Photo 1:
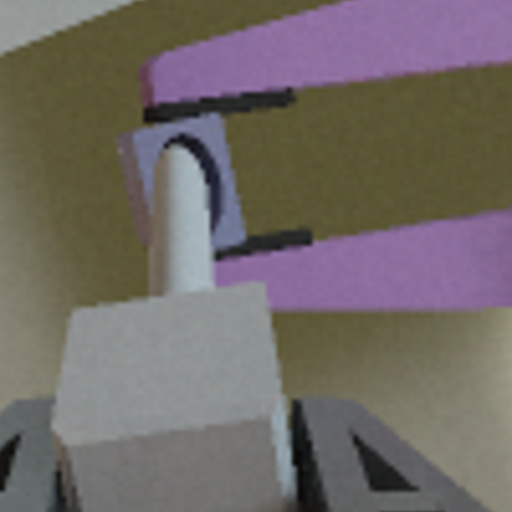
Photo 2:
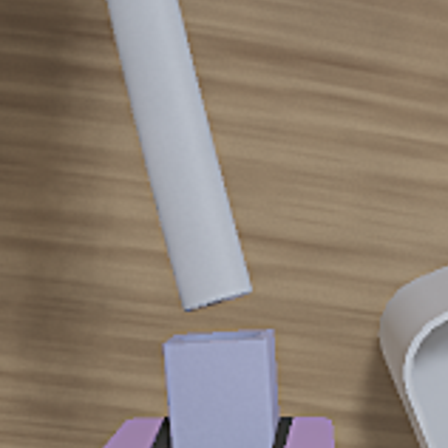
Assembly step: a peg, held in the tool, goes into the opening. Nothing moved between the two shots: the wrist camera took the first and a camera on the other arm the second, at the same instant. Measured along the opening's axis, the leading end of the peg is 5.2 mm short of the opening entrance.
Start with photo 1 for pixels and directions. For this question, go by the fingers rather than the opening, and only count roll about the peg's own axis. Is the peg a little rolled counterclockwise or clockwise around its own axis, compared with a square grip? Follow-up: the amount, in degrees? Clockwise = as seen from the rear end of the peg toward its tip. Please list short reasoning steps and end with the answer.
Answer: Across its tip, its midline runs from [154, 196] to [206, 188]
Square in the fingers, that would run from [153, 192] to [206, 192]
So it's rolled about 9° counterclockwise
So: 9° counterclockwise

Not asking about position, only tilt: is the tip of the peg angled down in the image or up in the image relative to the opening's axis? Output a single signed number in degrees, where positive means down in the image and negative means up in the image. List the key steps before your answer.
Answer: Tip at [180, 192]
50 mm back along its center line: [182, 351]
If it were straight, that would be at [232, 206]
The difference has a component of 145.8 px down in the image
At about 11.58 px/mm, that's 145.8 / 11.58 = 12.6 mm
Its rear end leans asin(12.6 / 50) = 15° that way, so its tip points up in the image
So: -15

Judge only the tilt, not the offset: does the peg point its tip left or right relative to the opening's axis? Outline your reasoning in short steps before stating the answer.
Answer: Tip at [180, 192]
50 mm back along its center line: [182, 351]
If it were straight, that would be at [232, 206]
The difference has a component of 47.2 px left
At about 11.47 px/mm, that's 47.2 / 11.47 = 4.1 mm
Its rear end leans asin(4.1 / 50) = 5° that way, so its tip points right
So: right

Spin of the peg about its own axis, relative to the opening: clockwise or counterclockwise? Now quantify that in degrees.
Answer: 3° clockwise
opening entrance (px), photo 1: [189, 187]
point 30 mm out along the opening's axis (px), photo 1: [217, 193]
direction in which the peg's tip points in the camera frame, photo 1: [0.00, -0.44, 0.90]
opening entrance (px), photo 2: [219, 336]
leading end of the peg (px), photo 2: [218, 302]
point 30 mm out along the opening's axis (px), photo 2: [209, 140]
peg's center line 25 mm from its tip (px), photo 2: [178, 149]
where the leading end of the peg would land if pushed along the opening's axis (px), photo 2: [220, 335]
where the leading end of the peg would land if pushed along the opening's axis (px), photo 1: [176, 191]

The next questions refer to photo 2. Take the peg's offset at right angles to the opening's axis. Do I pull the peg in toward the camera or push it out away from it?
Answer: Pull it in toward the camera, 1.7 mm.
